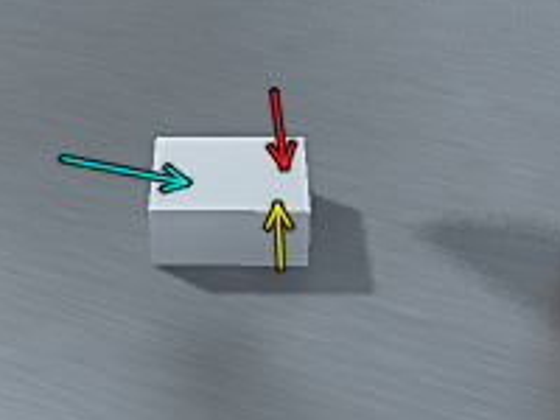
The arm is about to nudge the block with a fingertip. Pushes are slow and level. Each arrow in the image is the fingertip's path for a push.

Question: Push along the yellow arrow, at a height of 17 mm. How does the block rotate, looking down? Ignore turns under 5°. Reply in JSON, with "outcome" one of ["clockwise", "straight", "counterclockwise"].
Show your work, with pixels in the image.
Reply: The push goes from (280, 268) to (277, 204).
In the image, it goes mostly up.
The center of mass is at (229, 199). Projected to the push's height, it's at (229, 187).
The push's line passes right of the center of mass.
Pushing up, right of the center of mass, turns it counterclockwise.
Answer: {"outcome": "counterclockwise"}
